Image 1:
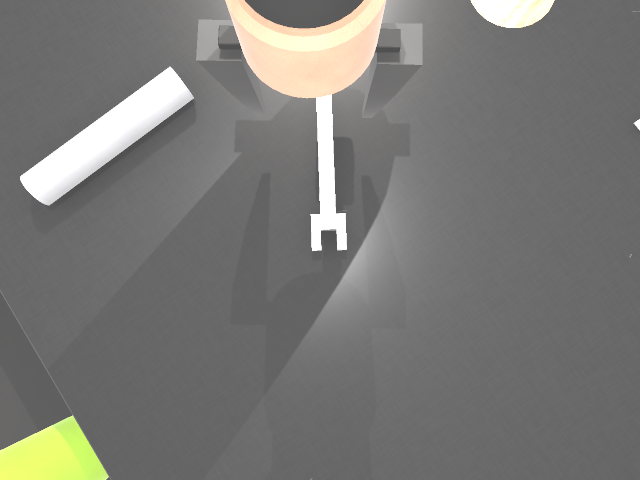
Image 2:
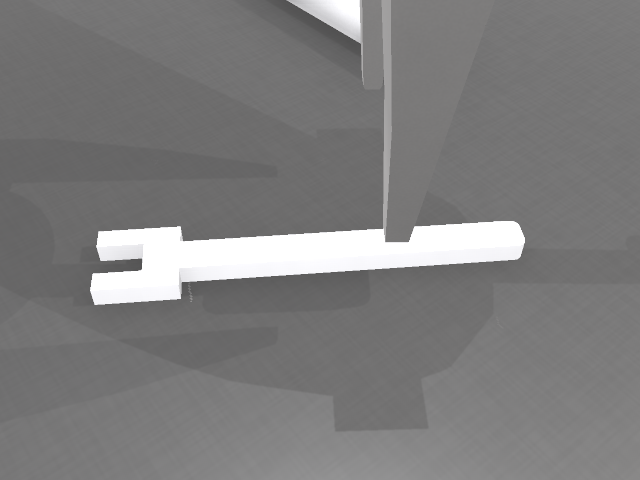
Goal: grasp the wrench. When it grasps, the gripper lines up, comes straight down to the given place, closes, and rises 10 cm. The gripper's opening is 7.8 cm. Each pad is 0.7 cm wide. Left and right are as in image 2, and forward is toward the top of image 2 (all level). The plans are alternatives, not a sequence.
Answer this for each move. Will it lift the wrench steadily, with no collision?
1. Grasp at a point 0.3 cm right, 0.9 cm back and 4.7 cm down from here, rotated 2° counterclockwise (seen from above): No.
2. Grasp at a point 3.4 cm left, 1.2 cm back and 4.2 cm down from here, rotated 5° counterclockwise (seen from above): Yes.
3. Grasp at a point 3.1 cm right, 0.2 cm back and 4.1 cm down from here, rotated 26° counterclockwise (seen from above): No.
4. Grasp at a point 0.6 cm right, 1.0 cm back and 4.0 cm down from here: Yes.
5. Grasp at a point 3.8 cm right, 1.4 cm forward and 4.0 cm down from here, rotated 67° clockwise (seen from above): No.
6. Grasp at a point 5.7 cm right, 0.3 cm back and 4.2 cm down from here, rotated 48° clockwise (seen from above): No.
